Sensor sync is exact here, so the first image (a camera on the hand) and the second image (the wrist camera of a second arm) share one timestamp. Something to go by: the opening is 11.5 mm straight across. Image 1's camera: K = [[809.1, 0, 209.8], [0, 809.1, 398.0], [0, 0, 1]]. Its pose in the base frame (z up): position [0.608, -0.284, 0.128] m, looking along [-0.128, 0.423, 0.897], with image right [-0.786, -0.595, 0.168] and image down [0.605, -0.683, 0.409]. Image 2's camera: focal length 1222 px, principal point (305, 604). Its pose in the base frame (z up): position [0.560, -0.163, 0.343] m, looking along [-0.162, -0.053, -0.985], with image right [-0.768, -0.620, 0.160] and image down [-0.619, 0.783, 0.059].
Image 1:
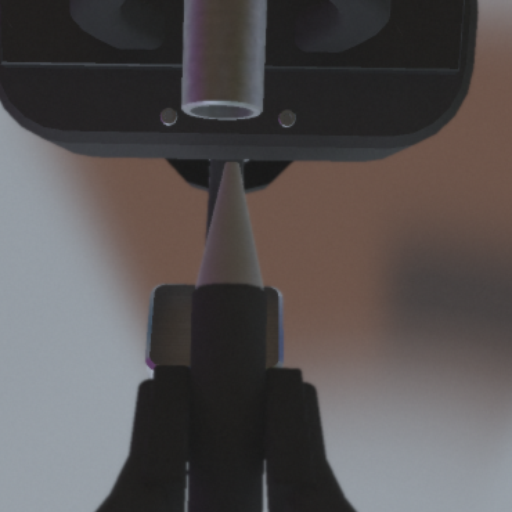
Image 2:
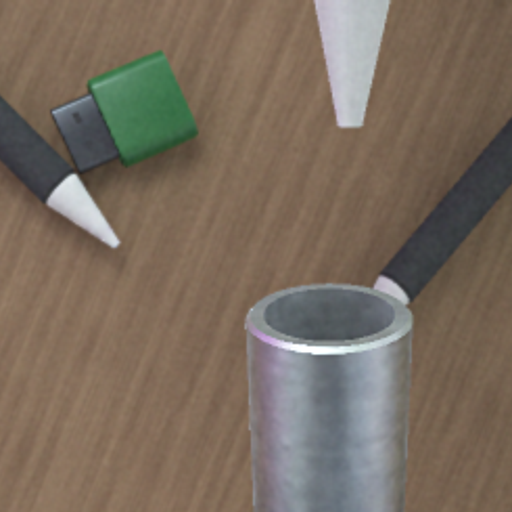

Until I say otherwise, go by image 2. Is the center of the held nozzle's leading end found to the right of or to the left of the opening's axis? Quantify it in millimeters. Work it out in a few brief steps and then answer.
Leading end at (349, 125), opening at (329, 313)
Gap along the axis ≈ 11.2 mm
Pushed straight in, it lands at (348, 245)
Its miss has a component of 18.9 px right
Scale that way ≈ 10.86 px/mm
Offset = 18.9 / 10.86 = 1.7 mm
Answer: 1.7 mm right

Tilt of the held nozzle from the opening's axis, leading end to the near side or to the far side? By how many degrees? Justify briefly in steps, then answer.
If it were straight, the held nozzle would be seen about 75° from end-on
It's seen about 86° from end-on
Its back end leans 86 - 75 = 11° to the far side, so its leading end points to the near side
Answer: 11 degrees to the near side

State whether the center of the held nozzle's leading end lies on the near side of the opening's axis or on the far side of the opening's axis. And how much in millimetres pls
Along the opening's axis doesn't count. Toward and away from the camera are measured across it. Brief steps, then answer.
Image 2: leading end at (349, 125), opening at (329, 313)
Image 1: leading end at (232, 163), opening at (222, 112)
Let g be the gap along the axis, d the offset away from image 2's camera, and s the offset to the right in image 2
s ≈ 1.7 mm
In image 2 it looks 16.8 mm out along the axis: 0.92 g + 0.39 d = 16.8
In image 1 it looks 7.8 mm out along the axis: 0.98 g - 0.19 d = 7.8
Solving: g = 11.2 mm, d = 16.7 mm
Answer: 16.7 mm to the far side
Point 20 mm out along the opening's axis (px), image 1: (218, 226)
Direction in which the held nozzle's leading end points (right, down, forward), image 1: [0.02, -1.00, 0.04]
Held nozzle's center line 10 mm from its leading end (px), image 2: (352, 4)
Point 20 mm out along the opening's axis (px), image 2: (329, 66)
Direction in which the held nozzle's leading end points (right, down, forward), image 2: [0.00, 0.90, 0.43]
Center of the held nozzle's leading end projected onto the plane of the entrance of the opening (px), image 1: (234, 91)

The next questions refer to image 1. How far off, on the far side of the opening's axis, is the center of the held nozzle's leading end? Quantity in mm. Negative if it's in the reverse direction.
-16.7
